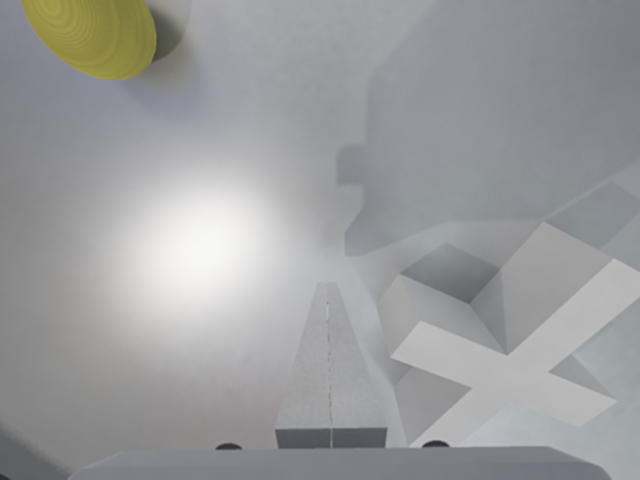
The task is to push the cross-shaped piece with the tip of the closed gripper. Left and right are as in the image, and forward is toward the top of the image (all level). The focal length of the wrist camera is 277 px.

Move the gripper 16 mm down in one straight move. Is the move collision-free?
Yes
